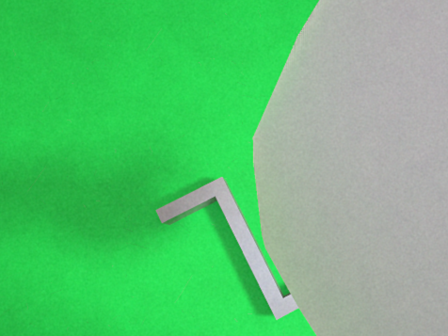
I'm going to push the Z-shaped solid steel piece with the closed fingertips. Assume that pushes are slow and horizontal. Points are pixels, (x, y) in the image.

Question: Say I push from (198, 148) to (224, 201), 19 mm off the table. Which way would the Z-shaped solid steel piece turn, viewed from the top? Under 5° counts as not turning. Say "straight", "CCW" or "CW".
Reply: straight

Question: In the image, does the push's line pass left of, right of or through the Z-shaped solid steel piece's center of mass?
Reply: Through it

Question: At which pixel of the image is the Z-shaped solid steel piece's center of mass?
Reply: (249, 246)
